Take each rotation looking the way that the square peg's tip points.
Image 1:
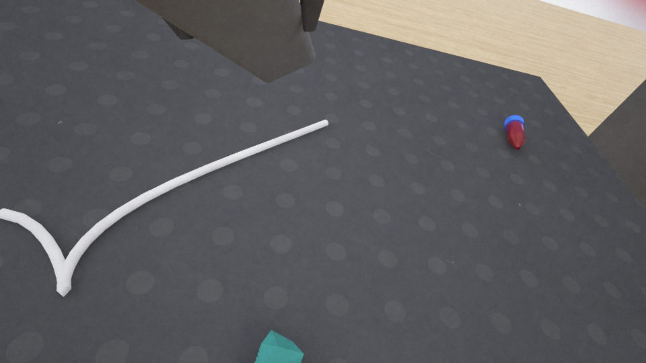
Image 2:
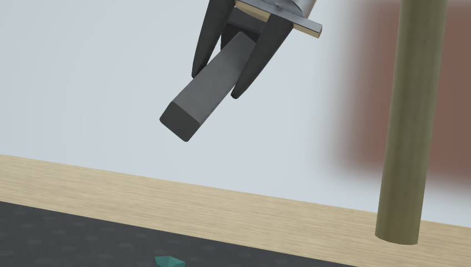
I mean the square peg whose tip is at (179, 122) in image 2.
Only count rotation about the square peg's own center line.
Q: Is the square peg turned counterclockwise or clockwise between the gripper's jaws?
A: Counterclockwise

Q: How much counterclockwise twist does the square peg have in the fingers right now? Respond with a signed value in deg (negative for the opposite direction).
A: 21
